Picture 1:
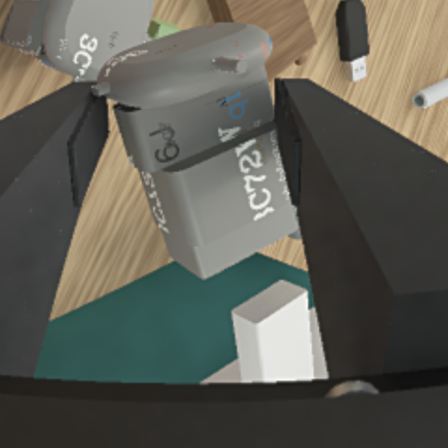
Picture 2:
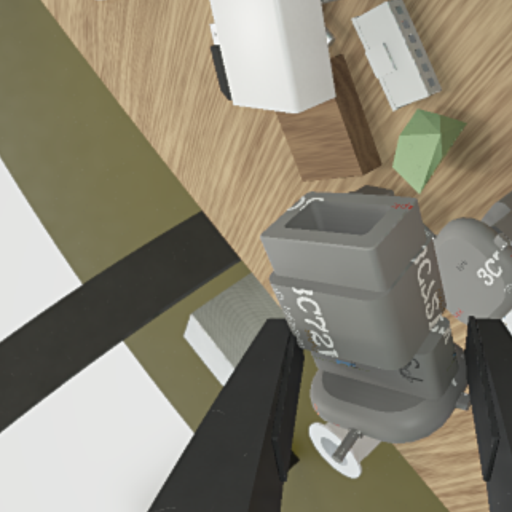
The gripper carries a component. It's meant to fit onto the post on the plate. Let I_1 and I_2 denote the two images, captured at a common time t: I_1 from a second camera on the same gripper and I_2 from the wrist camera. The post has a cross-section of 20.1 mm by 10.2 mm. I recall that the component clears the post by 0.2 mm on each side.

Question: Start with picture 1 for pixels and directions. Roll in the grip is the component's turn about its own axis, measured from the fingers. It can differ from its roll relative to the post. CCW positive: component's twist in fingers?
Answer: +30°
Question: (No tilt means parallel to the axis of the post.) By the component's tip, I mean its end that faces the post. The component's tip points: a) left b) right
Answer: b
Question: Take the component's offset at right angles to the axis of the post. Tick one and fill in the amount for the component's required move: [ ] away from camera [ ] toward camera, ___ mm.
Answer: Away from camera, 7 mm
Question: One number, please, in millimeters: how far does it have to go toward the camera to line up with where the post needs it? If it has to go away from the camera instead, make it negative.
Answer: -7 mm
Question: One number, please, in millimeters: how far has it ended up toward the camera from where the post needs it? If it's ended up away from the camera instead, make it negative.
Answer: +7 mm
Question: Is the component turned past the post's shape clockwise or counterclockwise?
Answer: clockwise
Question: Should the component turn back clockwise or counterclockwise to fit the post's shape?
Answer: counterclockwise
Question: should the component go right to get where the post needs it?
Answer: yes
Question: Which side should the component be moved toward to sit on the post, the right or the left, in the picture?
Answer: right
